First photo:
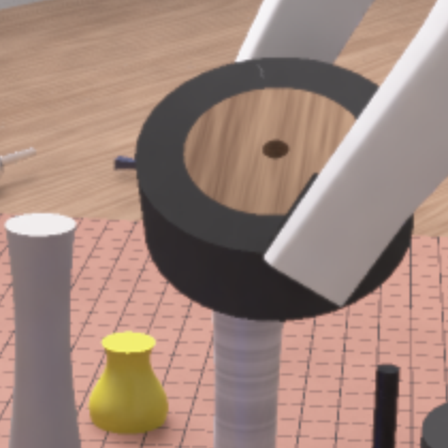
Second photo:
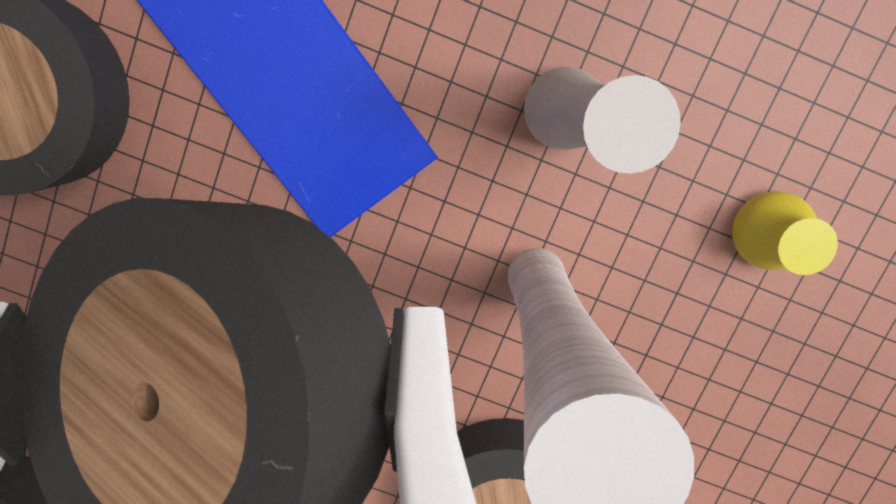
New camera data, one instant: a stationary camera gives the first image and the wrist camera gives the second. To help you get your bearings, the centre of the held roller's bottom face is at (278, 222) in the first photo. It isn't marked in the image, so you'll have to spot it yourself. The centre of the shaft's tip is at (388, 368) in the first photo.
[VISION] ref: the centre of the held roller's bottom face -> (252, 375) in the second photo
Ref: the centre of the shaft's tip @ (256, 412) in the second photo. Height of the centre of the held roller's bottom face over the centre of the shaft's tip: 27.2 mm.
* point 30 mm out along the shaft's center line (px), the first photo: (397, 215)
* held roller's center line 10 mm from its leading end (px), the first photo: (276, 183)
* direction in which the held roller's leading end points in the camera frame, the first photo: [0.03, 0.67, 0.74]
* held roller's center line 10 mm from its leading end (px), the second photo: (198, 388)
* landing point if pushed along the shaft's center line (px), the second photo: (296, 314)
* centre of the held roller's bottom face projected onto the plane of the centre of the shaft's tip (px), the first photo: (274, 359)

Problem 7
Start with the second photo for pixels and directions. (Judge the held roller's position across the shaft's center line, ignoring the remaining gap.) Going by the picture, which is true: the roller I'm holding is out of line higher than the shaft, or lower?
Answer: higher

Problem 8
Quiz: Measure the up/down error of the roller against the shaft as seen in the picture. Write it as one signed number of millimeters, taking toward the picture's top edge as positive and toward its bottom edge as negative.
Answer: +19.5 mm

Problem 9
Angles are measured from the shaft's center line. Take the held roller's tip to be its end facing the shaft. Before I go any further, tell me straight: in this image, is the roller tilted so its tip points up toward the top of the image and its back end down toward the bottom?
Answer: No

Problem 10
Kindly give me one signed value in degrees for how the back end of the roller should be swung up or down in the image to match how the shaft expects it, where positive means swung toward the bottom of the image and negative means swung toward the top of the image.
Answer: +11.2°

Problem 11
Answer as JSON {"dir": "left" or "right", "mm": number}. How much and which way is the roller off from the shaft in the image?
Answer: {"dir": "right", "mm": 8.8}

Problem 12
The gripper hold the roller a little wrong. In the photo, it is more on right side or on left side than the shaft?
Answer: Right side
